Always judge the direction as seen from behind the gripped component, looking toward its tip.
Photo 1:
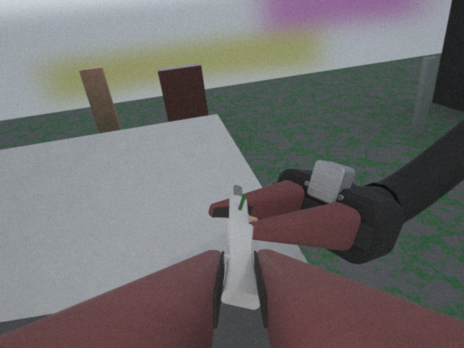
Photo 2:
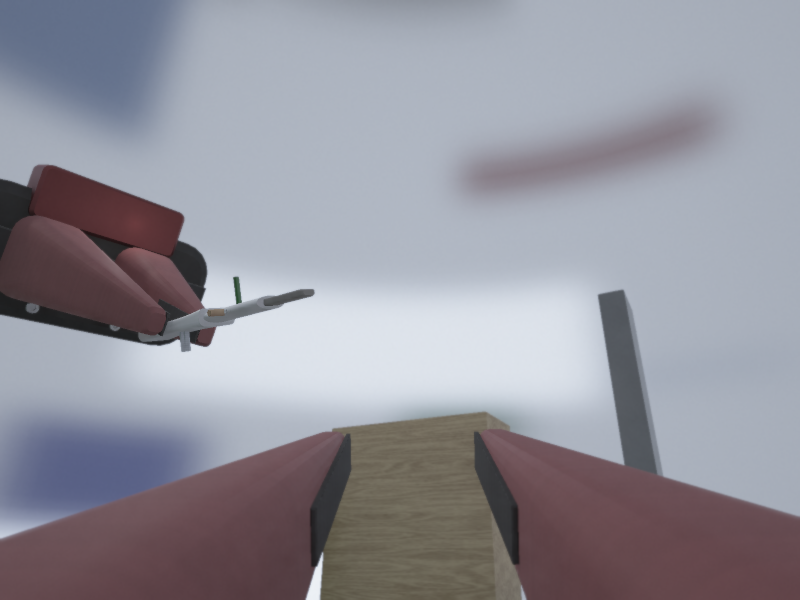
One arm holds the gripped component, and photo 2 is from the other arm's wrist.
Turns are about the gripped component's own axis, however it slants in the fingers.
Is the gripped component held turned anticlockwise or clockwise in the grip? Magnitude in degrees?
Clockwise, 17 deg

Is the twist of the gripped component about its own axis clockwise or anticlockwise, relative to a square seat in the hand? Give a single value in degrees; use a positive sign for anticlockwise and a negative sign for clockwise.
-17
